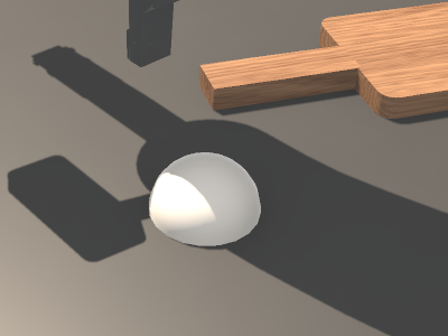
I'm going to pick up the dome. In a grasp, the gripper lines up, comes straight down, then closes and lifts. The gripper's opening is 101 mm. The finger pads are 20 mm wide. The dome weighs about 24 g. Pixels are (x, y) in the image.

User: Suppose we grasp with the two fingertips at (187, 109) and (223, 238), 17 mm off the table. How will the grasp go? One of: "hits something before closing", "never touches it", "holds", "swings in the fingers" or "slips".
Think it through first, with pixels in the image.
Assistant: Way in: clear.
The fingers overlap it by 10 mm from their tips.
They meet a corner or a slope.
That's too steep for friction to hold.
Answer: slips
